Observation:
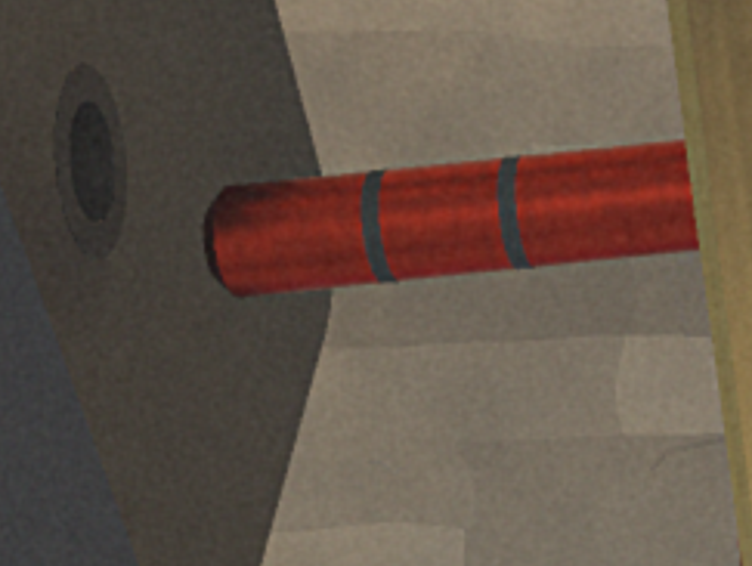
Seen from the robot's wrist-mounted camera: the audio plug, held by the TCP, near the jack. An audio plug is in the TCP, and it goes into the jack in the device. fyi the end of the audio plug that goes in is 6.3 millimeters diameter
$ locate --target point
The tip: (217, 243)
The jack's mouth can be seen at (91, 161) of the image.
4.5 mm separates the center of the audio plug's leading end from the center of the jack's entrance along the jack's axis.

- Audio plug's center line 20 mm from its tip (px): (574, 206)
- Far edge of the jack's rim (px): (113, 161)
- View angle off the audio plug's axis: 71°
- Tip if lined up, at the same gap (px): (176, 156)
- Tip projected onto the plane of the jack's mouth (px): (135, 248)

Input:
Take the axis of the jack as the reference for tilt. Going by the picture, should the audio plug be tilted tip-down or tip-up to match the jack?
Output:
tip-up

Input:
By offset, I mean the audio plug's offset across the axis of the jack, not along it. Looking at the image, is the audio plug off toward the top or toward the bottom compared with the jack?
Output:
It's off toward the bottom of the image.

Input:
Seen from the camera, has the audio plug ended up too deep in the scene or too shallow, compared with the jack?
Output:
Too deep

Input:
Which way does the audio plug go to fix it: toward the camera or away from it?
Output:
Toward the camera, 5.8 mm.
